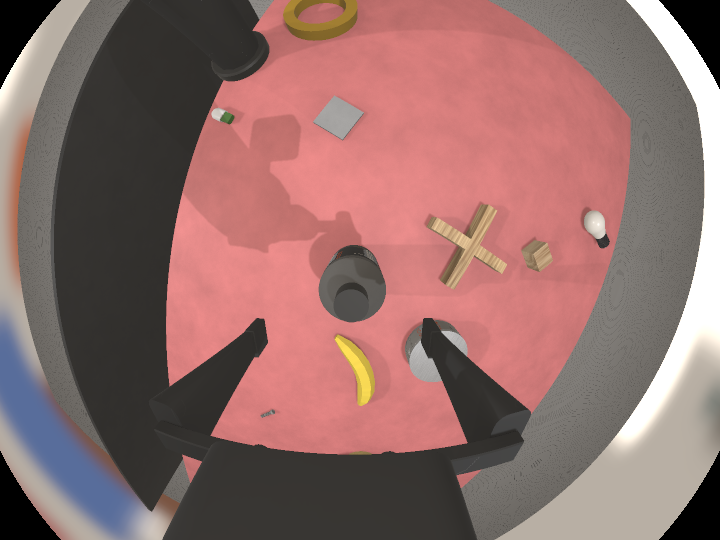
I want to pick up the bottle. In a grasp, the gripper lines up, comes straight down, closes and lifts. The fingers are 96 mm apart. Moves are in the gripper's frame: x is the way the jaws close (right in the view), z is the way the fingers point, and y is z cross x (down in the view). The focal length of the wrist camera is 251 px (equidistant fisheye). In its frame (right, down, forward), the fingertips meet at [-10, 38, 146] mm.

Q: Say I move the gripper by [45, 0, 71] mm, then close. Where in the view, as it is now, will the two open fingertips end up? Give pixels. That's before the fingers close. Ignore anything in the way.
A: [344, 295] and [450, 293]

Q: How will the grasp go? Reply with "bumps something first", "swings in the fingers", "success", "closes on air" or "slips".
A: bumps something first

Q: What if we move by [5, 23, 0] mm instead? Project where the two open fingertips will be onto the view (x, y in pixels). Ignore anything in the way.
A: [278, 362] and [425, 361]

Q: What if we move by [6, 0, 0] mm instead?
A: [275, 331] and [430, 330]

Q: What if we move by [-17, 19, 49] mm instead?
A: [270, 324] and [385, 325]

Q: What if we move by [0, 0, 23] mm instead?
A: [277, 316] and [413, 316]

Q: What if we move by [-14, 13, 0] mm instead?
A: [250, 346] and [398, 349]

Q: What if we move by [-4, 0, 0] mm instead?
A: [260, 330] and [415, 331]

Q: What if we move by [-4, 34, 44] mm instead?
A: [285, 343] and [400, 344]

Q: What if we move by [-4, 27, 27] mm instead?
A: [277, 346] and [404, 346]
